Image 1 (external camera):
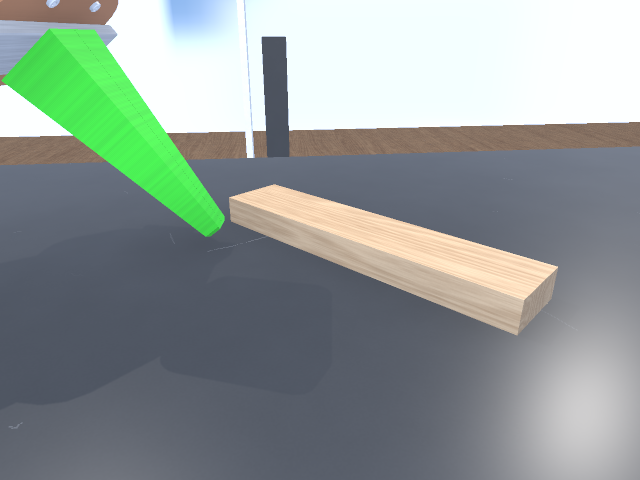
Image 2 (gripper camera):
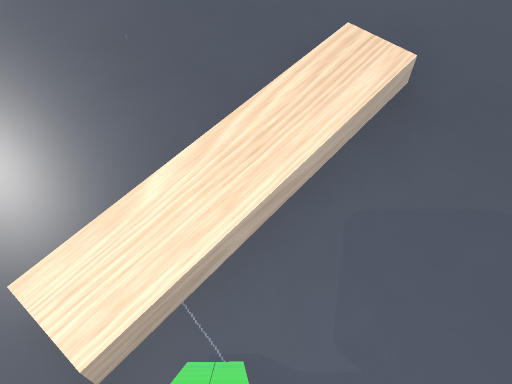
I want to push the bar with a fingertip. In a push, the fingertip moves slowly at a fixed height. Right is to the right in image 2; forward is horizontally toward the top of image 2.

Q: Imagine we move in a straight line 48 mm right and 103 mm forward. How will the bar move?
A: It slides, and turns counterclockwise by about 10° (seen from above).

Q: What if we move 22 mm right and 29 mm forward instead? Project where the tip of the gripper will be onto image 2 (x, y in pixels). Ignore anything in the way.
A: [299, 267]

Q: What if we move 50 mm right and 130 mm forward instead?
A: [352, 45]

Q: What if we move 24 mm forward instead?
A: [220, 284]

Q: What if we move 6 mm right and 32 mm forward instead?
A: [244, 257]
